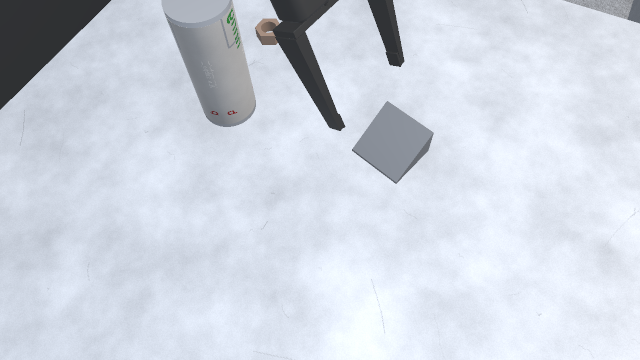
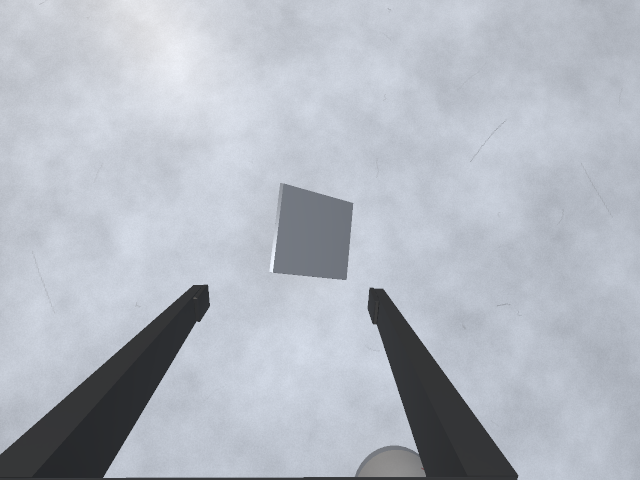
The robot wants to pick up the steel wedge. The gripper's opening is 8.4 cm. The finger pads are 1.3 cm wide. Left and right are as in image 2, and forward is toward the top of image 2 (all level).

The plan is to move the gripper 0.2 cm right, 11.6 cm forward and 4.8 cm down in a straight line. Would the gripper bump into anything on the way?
Yes
